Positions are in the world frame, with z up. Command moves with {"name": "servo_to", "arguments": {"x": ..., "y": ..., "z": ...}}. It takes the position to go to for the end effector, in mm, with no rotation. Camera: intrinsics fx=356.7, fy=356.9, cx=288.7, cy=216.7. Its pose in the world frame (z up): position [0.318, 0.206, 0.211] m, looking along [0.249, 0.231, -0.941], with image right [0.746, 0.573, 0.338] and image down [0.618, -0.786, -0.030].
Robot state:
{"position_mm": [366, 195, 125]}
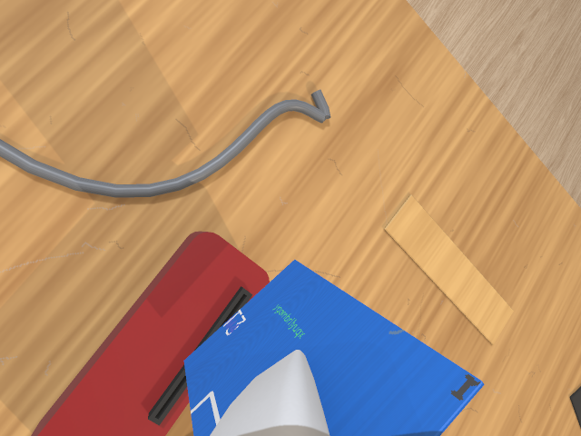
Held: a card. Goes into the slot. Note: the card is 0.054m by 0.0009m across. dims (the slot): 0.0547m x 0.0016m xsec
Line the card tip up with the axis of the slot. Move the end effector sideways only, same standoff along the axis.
{"name": "servo_to", "arguments": {"x": 367, "y": 172, "z": 125}}
